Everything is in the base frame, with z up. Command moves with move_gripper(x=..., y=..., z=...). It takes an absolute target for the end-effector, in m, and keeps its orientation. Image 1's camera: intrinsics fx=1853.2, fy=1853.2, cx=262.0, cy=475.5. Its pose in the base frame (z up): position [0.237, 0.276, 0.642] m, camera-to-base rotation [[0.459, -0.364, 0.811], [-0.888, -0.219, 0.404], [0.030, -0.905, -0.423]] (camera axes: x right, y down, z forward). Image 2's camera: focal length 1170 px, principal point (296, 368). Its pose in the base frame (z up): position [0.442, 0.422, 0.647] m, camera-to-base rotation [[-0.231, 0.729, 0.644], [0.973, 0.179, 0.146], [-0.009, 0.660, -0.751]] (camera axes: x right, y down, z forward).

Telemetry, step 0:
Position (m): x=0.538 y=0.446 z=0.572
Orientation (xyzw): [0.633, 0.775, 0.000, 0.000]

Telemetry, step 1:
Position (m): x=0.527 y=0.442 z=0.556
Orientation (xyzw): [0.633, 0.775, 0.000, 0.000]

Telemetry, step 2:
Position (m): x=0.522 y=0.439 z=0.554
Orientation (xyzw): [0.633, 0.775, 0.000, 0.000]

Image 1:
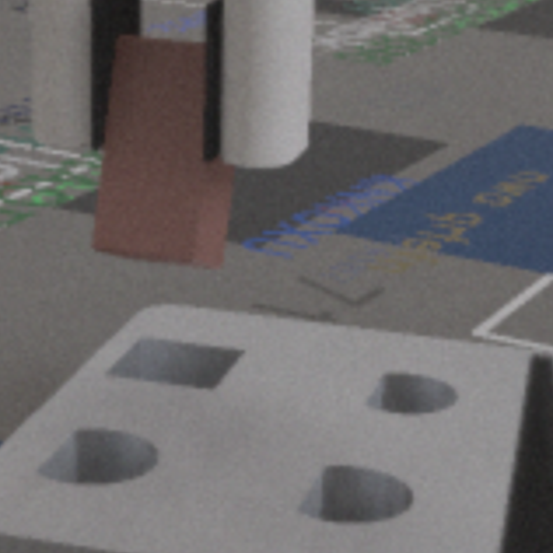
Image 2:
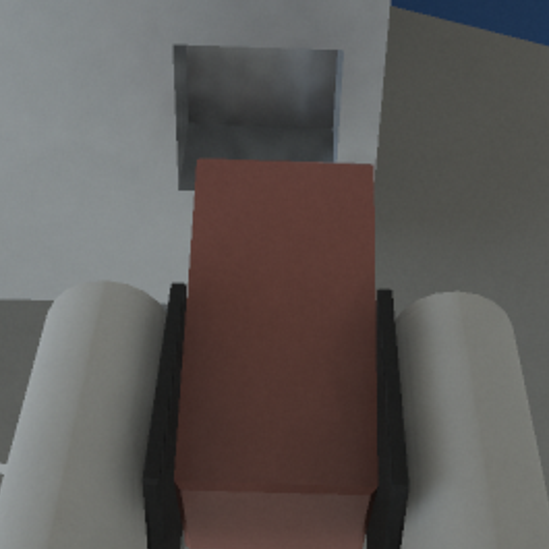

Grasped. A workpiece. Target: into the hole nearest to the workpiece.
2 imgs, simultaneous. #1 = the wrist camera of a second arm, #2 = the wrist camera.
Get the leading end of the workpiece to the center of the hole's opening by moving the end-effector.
move_gripper(x=0.523, y=0.435, z=0.535)
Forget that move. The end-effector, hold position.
move_gripper(x=0.522, y=0.439, z=0.554)
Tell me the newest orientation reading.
[0.633, 0.775, 0.000, 0.000]
